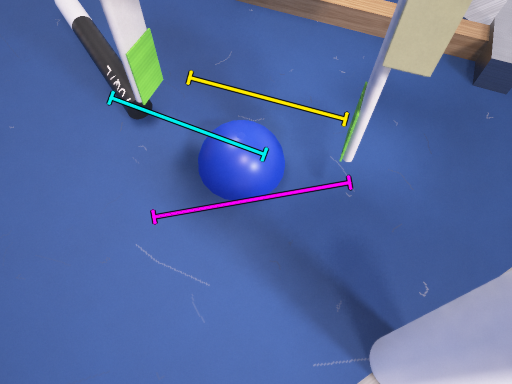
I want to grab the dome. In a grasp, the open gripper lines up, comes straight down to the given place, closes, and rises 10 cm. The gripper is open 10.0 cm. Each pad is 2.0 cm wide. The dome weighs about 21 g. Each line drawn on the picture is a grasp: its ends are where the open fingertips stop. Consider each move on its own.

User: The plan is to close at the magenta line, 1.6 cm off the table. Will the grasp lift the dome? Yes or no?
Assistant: No

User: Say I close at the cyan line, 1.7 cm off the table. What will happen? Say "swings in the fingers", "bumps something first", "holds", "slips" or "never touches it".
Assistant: bumps something first

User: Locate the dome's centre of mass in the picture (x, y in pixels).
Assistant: [241, 154]
